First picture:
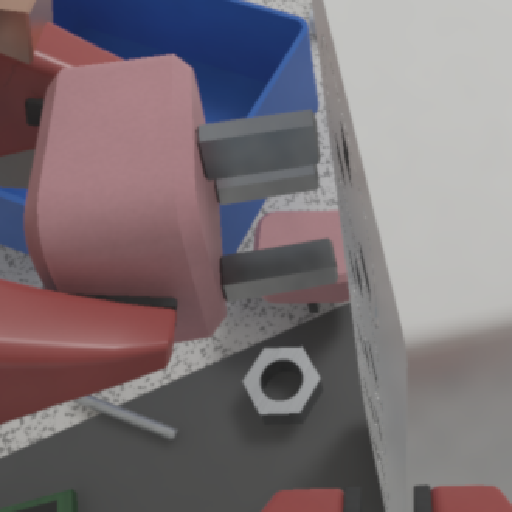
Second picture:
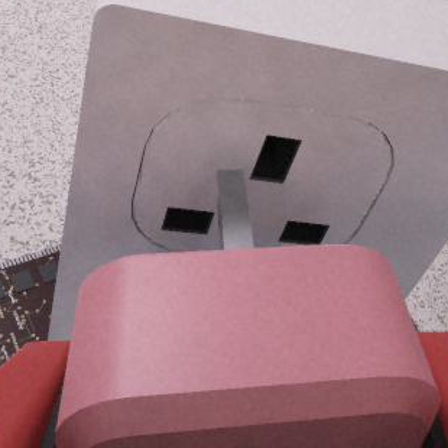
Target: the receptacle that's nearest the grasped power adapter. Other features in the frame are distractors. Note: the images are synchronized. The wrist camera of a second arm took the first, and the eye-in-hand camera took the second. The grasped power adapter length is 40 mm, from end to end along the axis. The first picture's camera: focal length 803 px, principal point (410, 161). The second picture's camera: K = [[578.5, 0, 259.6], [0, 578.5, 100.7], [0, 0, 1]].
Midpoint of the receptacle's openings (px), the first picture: (348, 182)
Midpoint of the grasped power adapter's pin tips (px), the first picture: (321, 171)
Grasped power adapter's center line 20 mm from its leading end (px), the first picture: (196, 190)
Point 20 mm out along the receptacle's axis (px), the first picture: (220, 206)
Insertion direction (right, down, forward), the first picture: [0.97, -0.18, 0.13]
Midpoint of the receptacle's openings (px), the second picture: (262, 191)
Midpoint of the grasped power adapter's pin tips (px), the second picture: (228, 218)
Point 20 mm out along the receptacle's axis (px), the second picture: (278, 291)
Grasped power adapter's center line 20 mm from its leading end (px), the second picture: (238, 324)
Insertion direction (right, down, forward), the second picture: [-0.11, -0.61, 0.79]
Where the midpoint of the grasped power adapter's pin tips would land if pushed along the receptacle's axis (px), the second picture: (226, 202)
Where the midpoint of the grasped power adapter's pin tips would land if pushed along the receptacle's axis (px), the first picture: (344, 167)
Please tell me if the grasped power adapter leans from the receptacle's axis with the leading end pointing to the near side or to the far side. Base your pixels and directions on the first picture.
Far side
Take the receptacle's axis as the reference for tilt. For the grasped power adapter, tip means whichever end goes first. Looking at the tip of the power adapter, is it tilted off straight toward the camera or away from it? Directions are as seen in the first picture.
Away
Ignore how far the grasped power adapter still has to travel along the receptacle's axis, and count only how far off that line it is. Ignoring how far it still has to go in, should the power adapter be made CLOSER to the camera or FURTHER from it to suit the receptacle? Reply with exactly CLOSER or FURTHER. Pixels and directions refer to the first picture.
CLOSER
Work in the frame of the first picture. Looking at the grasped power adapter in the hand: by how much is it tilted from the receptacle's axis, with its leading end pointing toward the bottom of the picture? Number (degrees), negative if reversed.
+1.8
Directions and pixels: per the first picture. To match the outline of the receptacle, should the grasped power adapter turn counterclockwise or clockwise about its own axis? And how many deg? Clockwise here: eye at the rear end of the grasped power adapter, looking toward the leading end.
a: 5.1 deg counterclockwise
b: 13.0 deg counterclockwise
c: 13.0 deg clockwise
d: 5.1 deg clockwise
c
